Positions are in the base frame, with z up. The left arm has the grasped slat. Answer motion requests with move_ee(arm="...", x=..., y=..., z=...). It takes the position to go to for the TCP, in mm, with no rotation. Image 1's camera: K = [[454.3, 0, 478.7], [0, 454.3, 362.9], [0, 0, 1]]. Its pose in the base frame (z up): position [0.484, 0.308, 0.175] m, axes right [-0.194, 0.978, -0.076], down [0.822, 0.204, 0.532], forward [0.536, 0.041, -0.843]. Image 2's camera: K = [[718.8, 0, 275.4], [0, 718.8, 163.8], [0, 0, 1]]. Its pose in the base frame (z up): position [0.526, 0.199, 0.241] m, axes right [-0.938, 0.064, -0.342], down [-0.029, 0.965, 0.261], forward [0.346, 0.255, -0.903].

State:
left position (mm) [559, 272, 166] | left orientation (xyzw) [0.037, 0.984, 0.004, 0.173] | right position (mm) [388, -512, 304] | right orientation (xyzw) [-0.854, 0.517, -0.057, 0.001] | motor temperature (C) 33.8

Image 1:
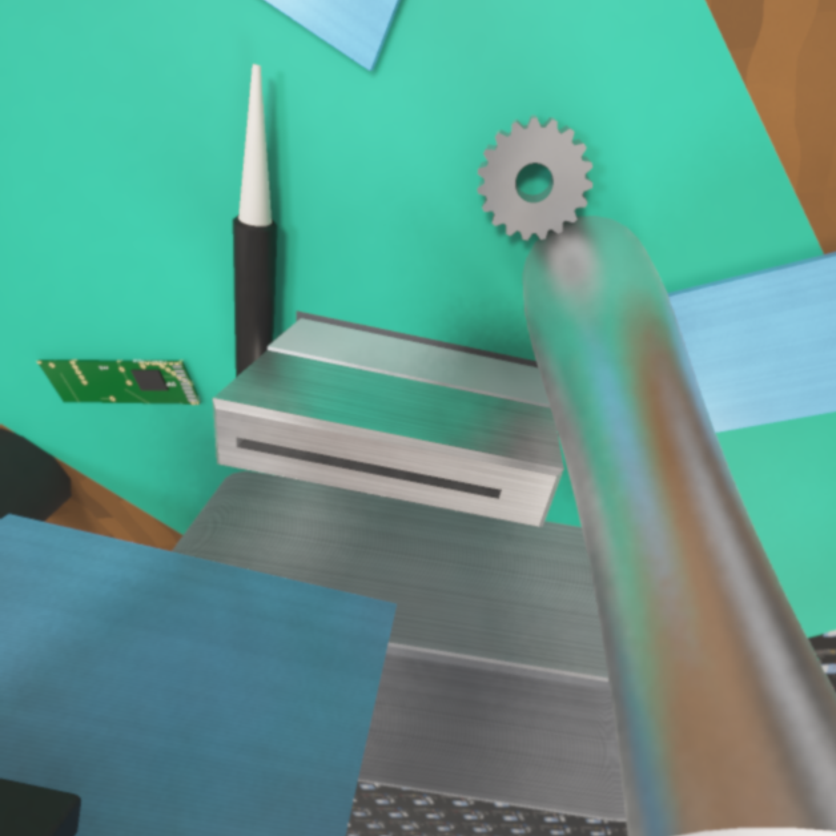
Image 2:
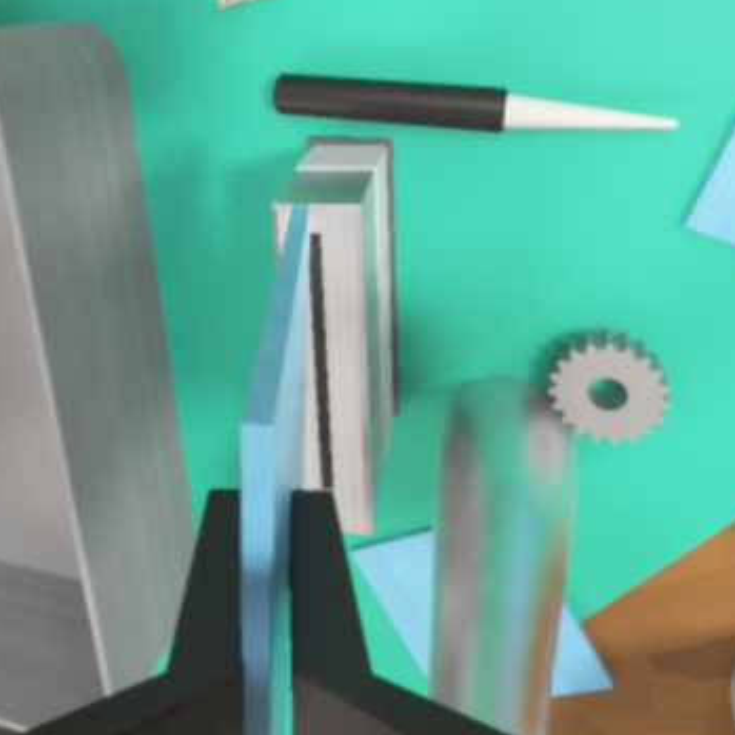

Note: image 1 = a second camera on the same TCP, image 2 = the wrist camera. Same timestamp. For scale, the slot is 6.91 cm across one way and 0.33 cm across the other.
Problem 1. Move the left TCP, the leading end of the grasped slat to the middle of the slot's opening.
move_ee(arm="left", x=566, y=292, z=130)
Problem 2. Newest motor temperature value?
33.8 C
